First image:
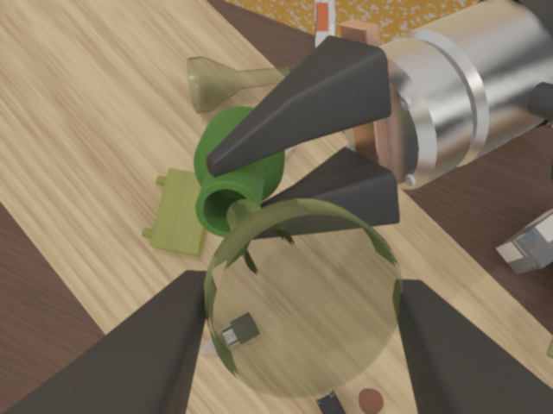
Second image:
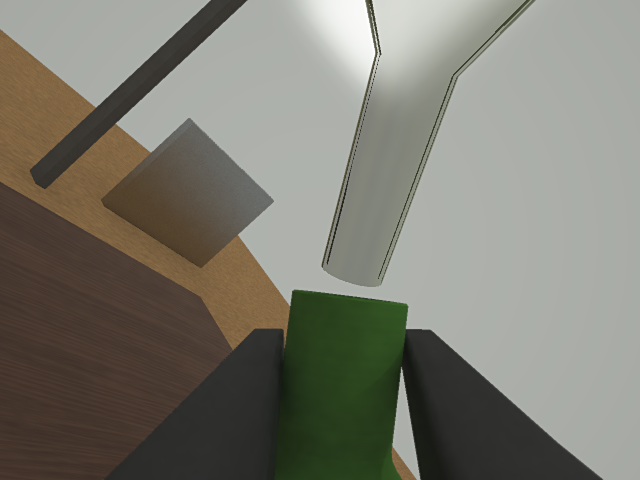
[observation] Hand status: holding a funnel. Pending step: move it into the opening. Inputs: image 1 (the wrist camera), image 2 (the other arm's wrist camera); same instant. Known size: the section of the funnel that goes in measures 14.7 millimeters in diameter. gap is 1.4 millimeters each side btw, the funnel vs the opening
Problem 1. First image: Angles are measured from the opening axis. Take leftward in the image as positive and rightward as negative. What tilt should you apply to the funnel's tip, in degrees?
-13°

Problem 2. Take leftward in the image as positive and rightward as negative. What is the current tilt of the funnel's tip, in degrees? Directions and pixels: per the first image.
13°

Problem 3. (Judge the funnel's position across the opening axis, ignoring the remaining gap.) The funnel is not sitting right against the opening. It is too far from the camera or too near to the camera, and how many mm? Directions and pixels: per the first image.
Too near to the camera, by 2.0 mm.

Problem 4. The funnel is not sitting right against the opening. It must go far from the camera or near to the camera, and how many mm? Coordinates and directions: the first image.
Far from the camera, by 2.0 mm.

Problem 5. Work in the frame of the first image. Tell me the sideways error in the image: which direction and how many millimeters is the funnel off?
Right, 5.9 mm

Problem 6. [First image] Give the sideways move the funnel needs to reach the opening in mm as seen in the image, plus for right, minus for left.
-5.9 mm

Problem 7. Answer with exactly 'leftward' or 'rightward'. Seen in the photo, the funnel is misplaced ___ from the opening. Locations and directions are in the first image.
rightward

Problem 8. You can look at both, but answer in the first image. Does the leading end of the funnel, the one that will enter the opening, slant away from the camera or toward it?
away

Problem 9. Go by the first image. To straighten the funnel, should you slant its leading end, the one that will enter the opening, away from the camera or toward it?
toward

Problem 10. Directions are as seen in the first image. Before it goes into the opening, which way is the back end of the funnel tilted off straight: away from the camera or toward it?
The back end is tilted 16° toward the camera.
